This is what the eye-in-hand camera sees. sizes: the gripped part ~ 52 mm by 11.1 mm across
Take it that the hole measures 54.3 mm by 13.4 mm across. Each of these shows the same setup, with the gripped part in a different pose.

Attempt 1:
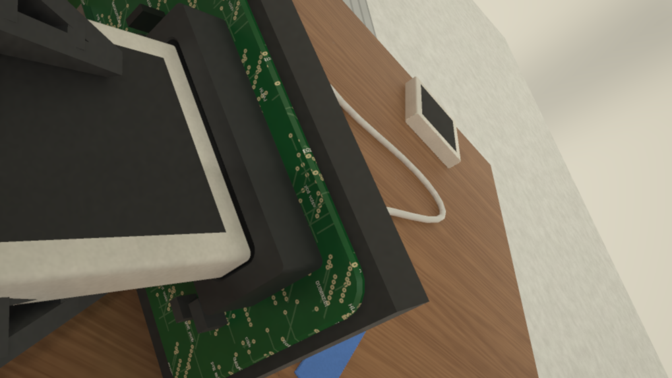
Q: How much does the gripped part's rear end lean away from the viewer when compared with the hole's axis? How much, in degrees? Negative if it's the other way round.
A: 0
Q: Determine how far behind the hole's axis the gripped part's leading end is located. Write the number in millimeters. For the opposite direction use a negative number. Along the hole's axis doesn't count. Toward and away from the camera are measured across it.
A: -1
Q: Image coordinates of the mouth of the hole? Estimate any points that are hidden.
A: [192, 154]

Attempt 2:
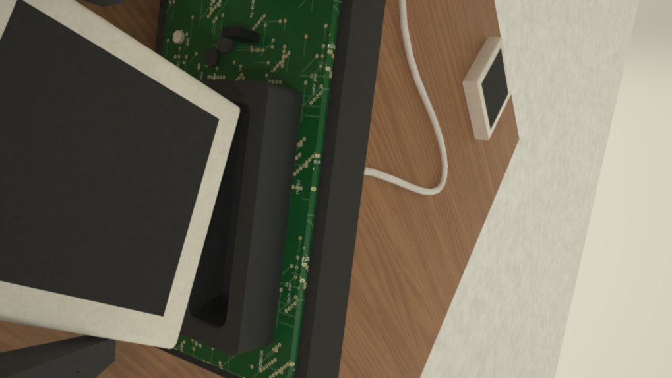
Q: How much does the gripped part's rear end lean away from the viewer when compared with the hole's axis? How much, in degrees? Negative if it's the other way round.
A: 3
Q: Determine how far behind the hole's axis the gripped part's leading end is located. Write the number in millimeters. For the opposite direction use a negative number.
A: -10
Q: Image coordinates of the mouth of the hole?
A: [216, 213]

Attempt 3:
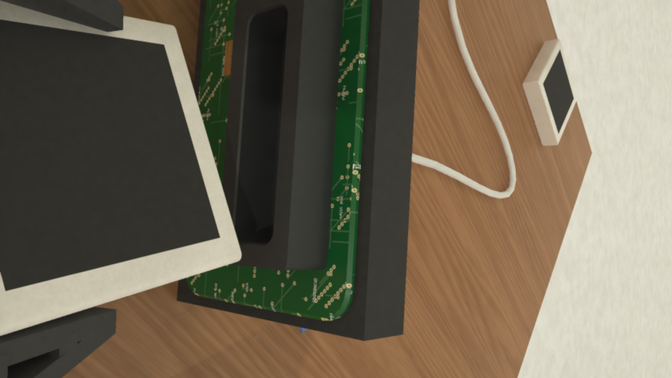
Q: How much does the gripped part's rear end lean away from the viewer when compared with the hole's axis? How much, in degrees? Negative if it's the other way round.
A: -12
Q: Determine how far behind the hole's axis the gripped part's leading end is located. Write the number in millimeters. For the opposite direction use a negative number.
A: 2
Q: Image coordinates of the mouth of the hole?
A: [259, 124]

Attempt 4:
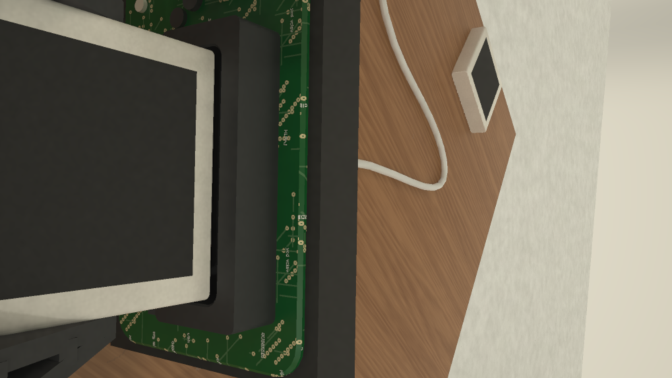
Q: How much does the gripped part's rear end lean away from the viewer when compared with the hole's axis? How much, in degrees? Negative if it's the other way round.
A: 0
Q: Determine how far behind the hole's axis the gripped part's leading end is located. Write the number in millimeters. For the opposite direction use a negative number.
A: 0
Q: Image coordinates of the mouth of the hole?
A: [195, 175]

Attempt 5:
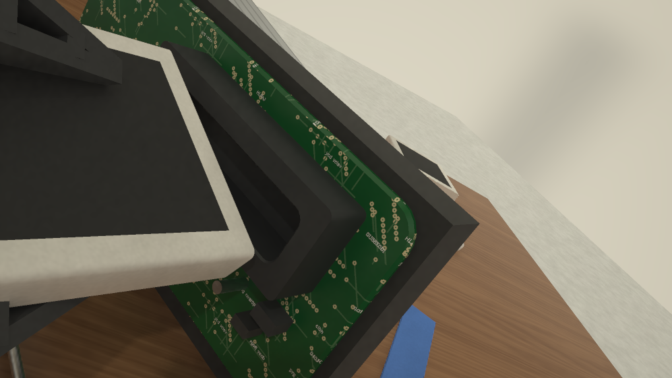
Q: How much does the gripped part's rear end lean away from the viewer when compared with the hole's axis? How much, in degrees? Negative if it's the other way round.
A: 0
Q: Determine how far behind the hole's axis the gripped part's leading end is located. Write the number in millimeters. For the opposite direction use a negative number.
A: -1
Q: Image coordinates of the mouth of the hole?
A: [213, 160]

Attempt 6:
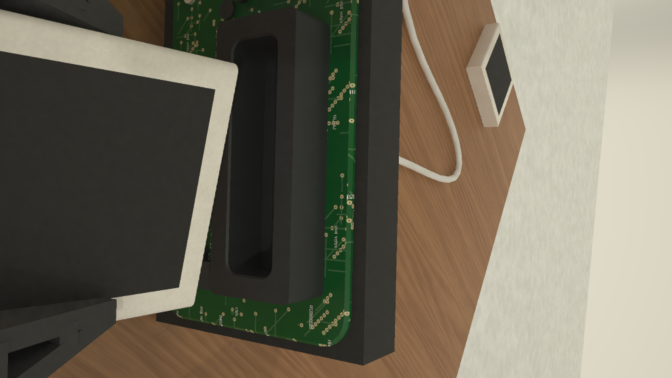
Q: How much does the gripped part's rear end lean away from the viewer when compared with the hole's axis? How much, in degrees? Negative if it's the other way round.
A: 5
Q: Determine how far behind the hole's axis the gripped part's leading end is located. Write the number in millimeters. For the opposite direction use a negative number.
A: 2
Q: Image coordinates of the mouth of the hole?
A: [250, 156]

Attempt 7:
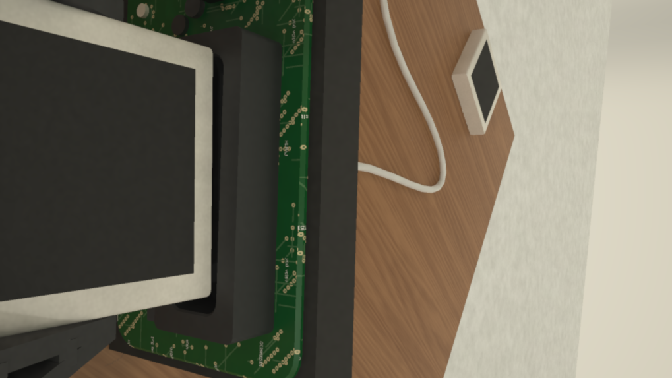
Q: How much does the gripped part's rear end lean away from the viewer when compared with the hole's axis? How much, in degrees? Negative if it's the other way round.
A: 0
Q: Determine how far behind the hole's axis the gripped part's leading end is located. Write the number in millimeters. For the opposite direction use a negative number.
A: 0
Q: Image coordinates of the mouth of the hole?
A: [195, 184]

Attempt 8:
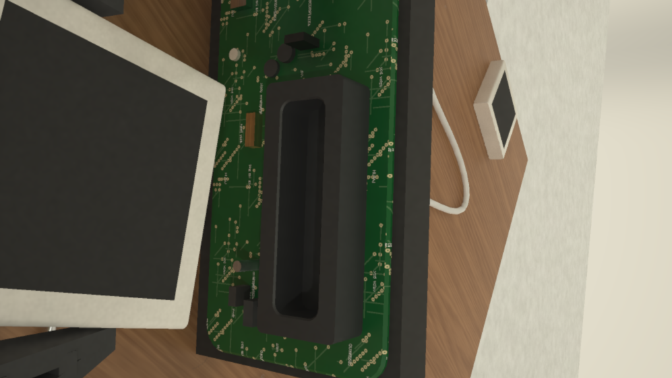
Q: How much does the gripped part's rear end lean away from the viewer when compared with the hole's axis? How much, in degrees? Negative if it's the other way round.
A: -2
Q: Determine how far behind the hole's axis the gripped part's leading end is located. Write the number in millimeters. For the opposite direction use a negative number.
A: 7
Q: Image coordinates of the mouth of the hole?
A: [298, 207]
